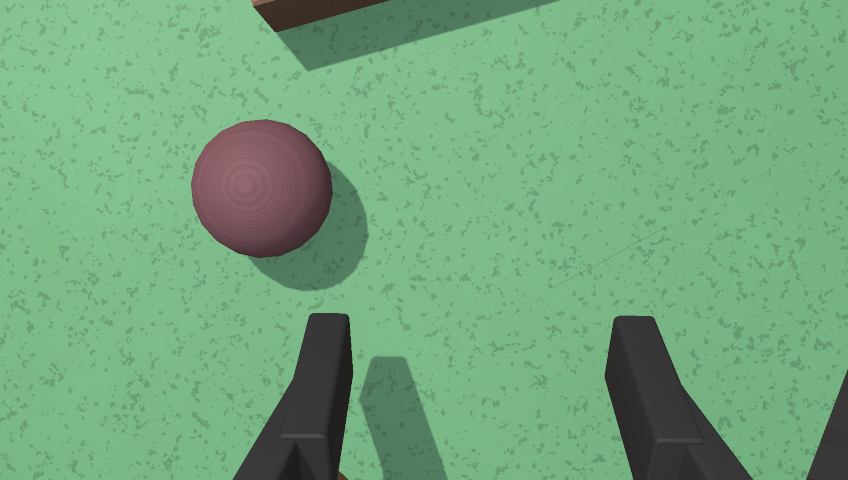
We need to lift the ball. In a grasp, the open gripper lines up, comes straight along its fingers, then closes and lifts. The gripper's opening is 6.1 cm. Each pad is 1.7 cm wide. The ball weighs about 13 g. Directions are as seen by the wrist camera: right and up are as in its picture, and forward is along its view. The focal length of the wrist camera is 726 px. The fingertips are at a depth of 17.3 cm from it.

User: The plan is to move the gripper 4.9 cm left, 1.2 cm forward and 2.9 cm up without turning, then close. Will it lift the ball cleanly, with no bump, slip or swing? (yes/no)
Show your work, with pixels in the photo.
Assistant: Open fingertips: (165, 224) and (404, 225)
Their height above the table: 1.5 cm
Way in: clear.
The fingers overlap it by 1.4 cm from their tips.
Width at the pads: 3.3 cm
Once gripped, the pads press on it about 15° from head-on.
Weight: about 13 g
Center of mass: (263, 188)
The pads can hold that.
Answer: yes
